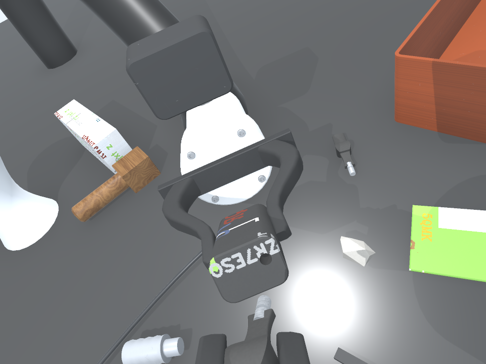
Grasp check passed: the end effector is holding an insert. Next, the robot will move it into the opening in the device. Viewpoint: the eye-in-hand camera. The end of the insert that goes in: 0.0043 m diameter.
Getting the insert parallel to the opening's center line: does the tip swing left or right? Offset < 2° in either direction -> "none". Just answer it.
left
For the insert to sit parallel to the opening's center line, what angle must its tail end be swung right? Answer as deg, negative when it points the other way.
9
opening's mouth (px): (265, 259)
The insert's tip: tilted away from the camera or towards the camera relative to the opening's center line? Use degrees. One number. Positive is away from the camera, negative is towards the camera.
-3
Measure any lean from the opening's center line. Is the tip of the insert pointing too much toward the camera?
Yes
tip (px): (264, 301)
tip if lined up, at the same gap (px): (270, 289)
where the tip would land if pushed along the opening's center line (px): (260, 268)
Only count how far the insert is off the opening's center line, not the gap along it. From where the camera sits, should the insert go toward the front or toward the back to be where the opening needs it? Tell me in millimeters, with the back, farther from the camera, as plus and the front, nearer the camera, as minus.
-3.5 mm
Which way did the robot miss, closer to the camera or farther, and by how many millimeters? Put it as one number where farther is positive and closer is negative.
+3.5 mm
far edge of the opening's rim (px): (266, 265)
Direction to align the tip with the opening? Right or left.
right
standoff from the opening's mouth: 2.50 cm
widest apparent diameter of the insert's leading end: 14 px
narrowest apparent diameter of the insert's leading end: 12 px
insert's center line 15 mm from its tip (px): (258, 331)
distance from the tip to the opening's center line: 0.42 cm
